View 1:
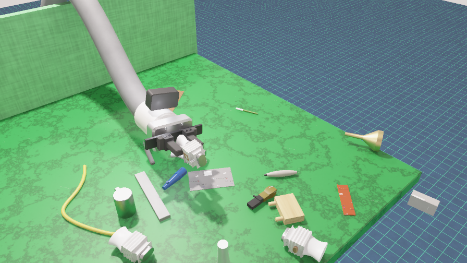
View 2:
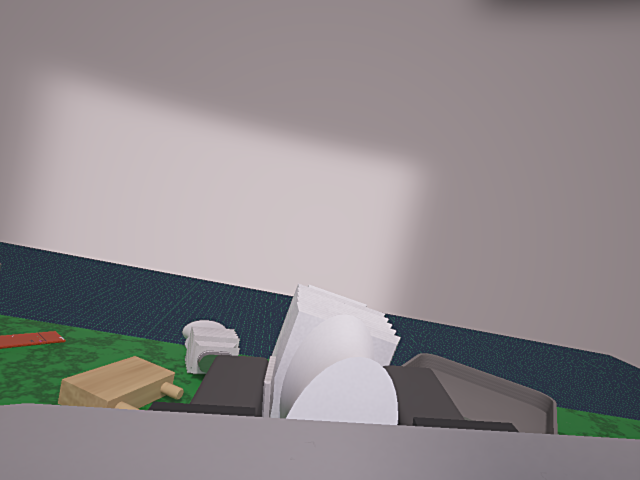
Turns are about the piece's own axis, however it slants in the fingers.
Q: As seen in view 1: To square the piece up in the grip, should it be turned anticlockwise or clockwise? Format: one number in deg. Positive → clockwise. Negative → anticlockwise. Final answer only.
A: +16

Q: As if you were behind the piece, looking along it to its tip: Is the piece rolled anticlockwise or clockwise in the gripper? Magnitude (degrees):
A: 16° clockwise

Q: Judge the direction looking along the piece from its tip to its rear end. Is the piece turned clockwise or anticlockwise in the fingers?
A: Anticlockwise

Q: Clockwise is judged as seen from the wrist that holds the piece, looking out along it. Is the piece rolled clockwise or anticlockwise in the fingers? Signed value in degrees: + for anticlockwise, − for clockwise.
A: -16
